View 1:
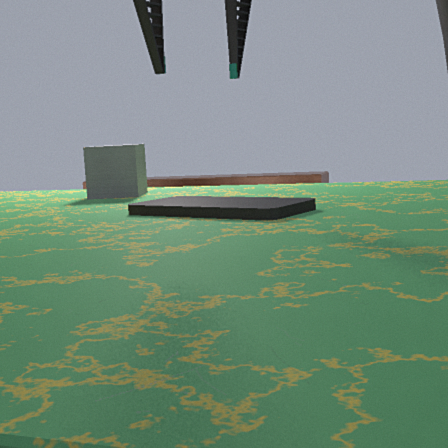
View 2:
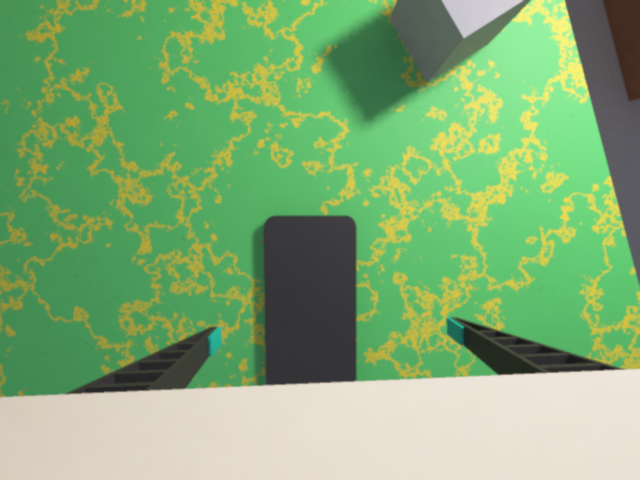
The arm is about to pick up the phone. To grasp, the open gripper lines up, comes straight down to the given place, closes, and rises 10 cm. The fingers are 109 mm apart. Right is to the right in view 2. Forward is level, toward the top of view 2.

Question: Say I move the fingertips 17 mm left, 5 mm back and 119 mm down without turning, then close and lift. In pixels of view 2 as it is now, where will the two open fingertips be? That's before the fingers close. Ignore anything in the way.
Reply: (242, 292) and (366, 288)

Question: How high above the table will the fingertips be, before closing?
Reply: 5 mm

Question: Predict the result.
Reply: It's held firmly, and lifts cleanly.
